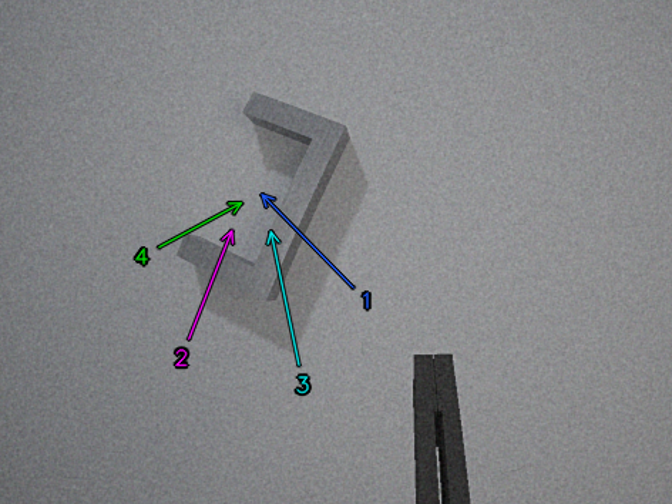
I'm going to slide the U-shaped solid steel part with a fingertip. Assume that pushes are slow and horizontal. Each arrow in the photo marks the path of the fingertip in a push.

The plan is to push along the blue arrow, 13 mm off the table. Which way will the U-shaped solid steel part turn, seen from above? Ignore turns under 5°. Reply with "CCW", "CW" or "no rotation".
CW
